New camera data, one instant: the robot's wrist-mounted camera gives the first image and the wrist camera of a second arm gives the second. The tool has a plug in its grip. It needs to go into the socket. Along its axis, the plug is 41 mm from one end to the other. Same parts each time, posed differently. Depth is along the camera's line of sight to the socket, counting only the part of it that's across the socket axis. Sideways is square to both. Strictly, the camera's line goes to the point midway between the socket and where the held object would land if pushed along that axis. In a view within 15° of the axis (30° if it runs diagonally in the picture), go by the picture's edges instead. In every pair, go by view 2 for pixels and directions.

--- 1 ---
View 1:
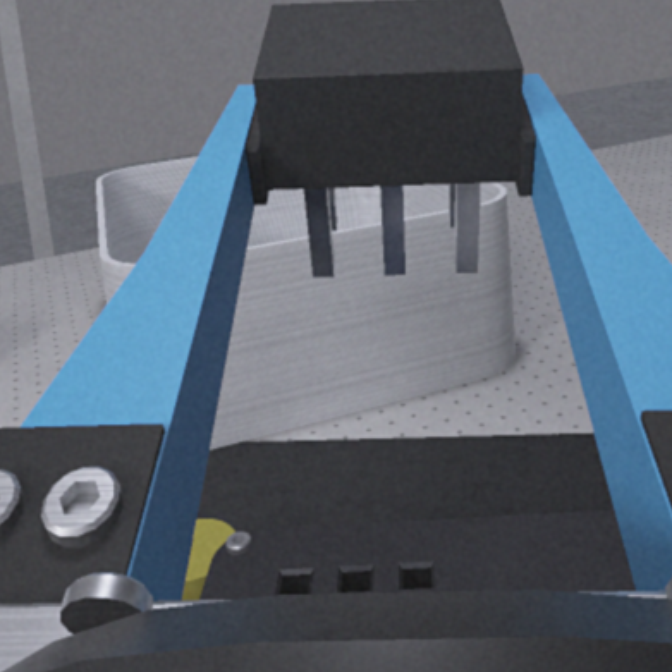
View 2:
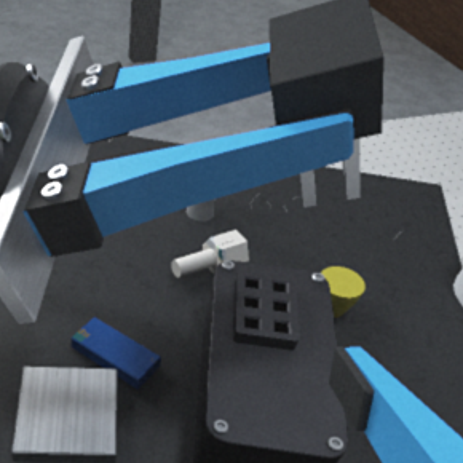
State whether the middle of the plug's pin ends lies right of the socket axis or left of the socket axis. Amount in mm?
right, 4 mm
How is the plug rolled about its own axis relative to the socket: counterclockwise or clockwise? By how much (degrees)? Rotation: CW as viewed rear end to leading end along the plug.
0 degrees
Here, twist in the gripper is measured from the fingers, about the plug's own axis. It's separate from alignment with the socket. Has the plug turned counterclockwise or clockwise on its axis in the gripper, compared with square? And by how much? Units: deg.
0 degrees
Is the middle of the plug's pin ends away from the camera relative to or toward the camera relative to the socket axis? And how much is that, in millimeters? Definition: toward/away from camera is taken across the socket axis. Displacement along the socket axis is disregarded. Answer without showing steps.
toward, 12 mm
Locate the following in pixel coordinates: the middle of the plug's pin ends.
[328, 174]

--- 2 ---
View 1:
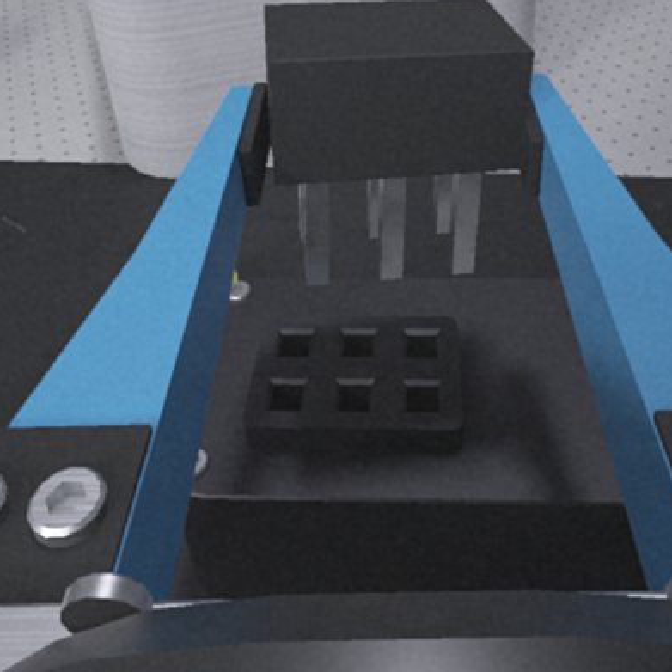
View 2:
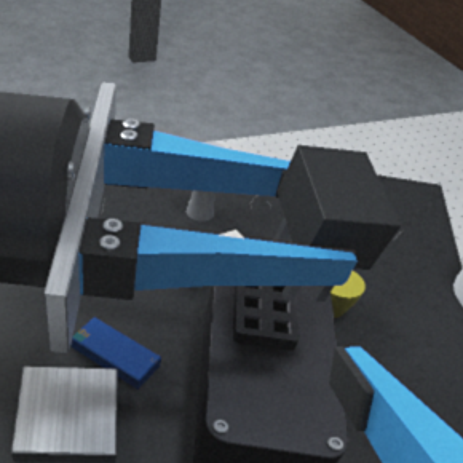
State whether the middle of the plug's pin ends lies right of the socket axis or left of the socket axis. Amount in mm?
right, 6 mm
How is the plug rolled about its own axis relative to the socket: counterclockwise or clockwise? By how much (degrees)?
counterclockwise, 11 degrees
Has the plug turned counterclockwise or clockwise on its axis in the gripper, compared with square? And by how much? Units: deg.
counterclockwise, 9 degrees
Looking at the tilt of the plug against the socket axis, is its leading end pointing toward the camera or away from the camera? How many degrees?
away, 1 degree
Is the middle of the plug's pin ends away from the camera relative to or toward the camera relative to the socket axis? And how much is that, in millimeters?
toward, 4 mm
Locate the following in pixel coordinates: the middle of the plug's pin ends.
[296, 273]

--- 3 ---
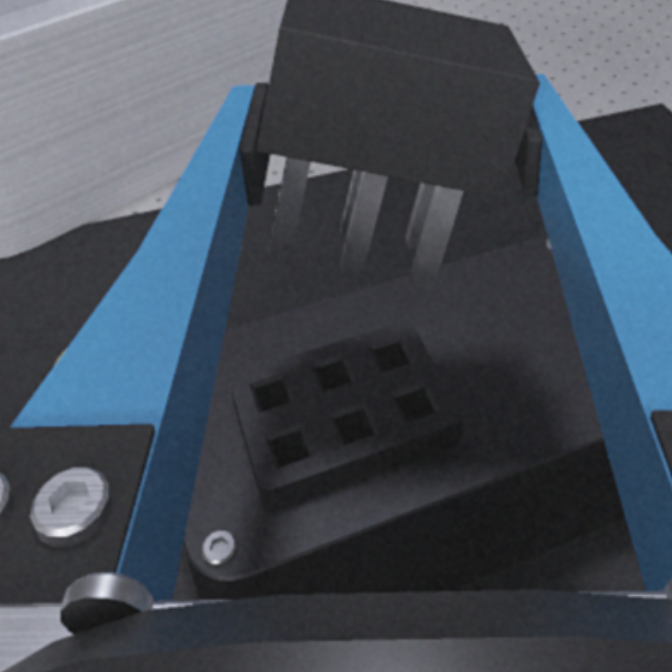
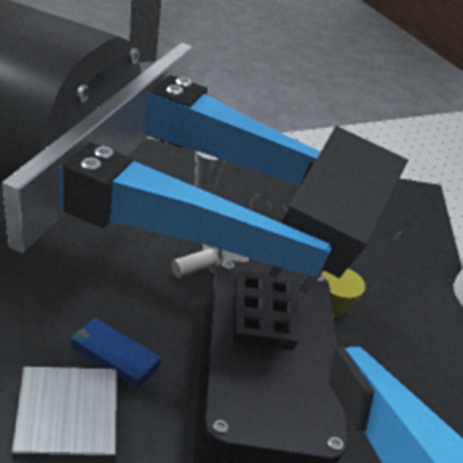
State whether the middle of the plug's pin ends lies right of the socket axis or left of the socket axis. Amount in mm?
right, 6 mm
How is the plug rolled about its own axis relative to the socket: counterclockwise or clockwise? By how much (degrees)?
clockwise, 21 degrees
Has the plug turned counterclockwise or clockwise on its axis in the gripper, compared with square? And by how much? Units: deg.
counterclockwise, 1 degree
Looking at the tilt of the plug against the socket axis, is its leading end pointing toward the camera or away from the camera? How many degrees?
away, 15 degrees
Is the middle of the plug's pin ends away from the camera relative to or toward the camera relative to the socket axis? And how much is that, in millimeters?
toward, 3 mm
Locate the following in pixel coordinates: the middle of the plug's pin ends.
[301, 256]

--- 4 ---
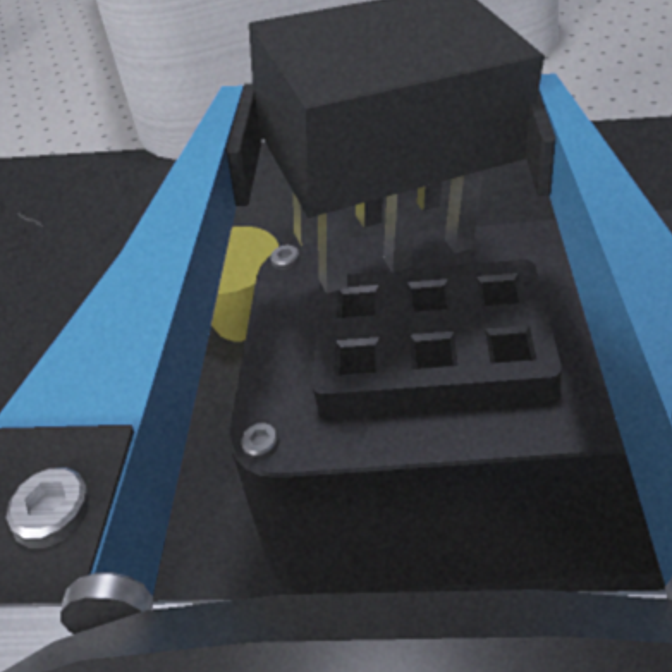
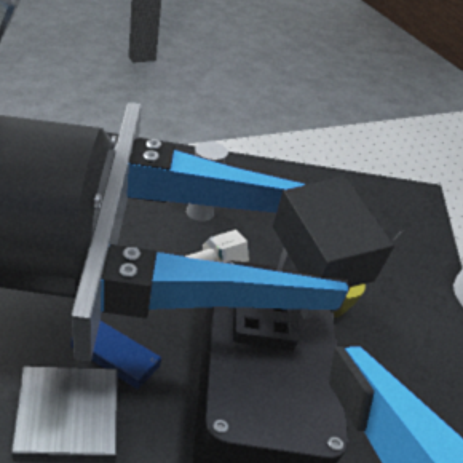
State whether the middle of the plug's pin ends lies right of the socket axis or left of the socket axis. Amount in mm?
right, 13 mm
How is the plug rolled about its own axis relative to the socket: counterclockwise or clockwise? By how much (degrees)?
counterclockwise, 24 degrees
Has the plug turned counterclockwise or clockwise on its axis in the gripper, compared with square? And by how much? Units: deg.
counterclockwise, 24 degrees
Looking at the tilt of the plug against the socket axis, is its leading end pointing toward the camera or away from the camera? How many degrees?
away, 9 degrees
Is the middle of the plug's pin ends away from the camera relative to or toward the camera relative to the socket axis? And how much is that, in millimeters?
away, 11 mm
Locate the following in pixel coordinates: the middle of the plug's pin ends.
[307, 289]

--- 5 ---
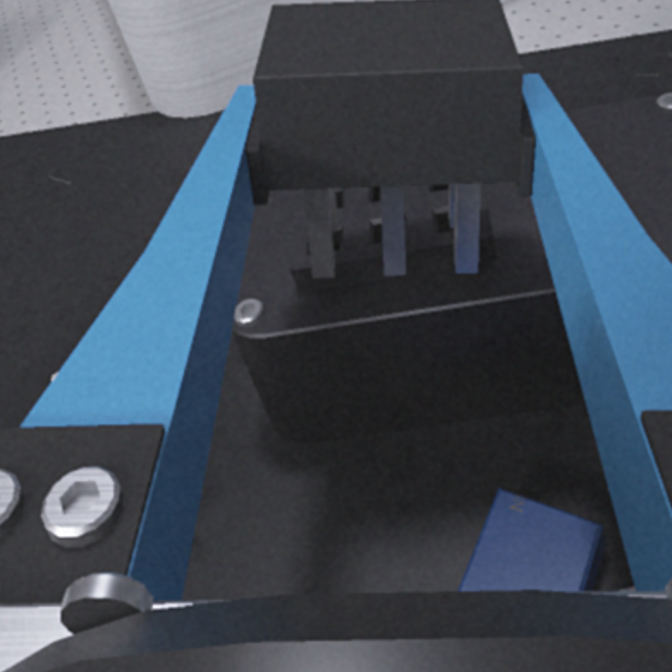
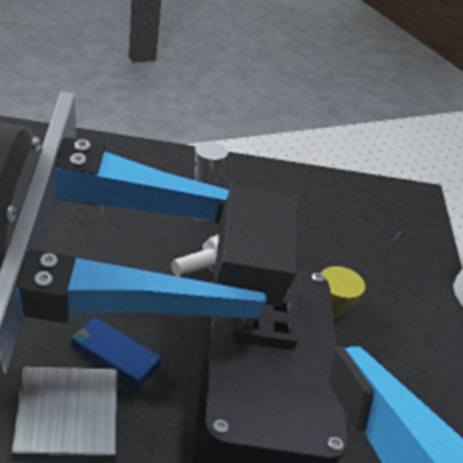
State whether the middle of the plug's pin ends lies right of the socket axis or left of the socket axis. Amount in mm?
left, 14 mm
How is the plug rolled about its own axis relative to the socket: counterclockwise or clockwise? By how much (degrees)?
0 degrees
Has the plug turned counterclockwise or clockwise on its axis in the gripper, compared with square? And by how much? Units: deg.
0 degrees
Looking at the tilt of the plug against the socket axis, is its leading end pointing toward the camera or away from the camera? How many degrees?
away, 9 degrees
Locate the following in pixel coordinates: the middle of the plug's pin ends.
[235, 296]

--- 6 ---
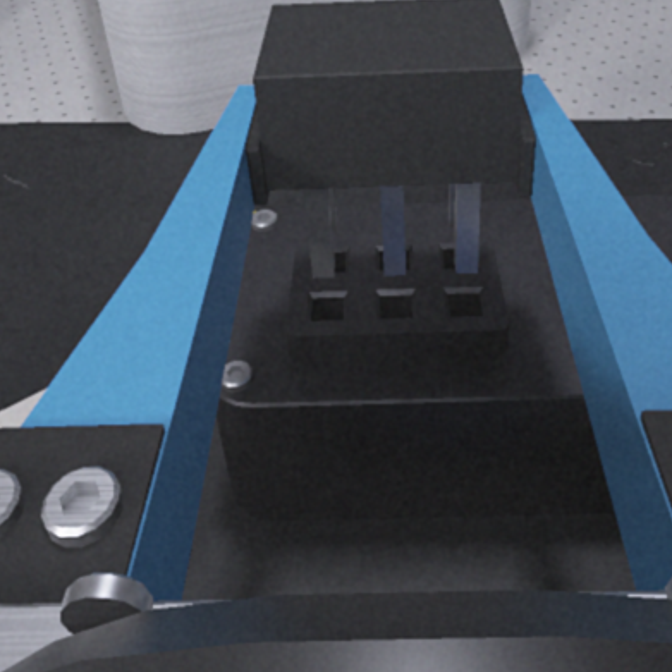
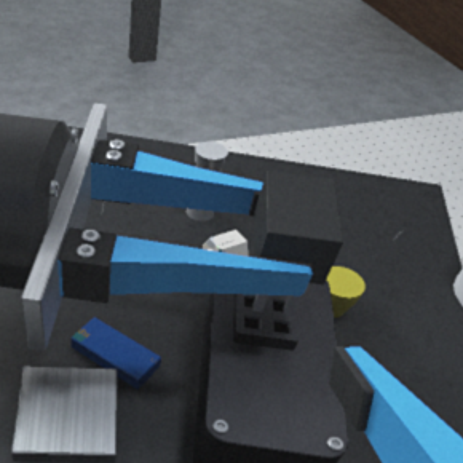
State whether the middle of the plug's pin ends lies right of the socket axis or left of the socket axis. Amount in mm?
0 mm
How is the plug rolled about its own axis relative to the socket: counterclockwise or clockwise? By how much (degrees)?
0 degrees
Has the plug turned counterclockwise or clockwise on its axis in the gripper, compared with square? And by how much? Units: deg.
0 degrees
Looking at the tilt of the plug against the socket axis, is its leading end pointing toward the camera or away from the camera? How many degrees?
0 degrees
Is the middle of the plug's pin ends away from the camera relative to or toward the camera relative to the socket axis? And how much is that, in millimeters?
0 mm
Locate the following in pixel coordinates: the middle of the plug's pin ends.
[272, 289]
